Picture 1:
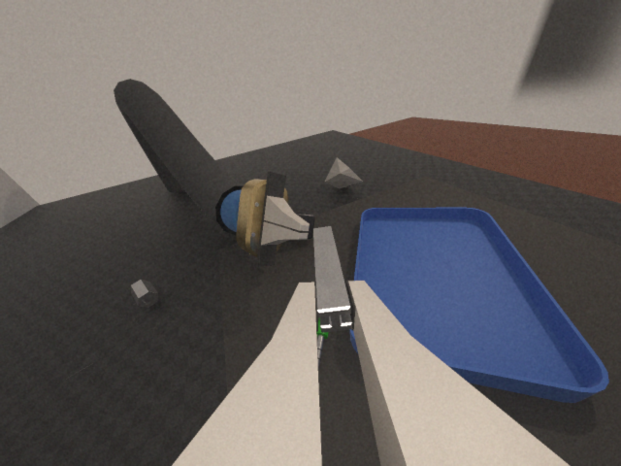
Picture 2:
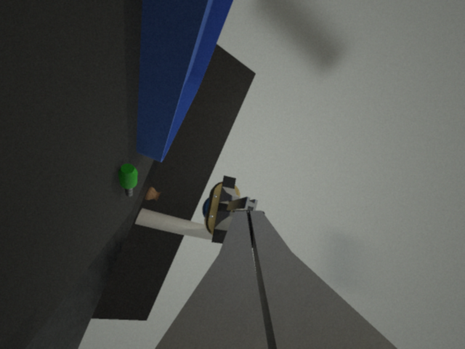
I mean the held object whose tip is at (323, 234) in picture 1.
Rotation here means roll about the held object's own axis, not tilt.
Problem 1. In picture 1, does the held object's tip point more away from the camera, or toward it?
away
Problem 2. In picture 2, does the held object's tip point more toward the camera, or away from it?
toward
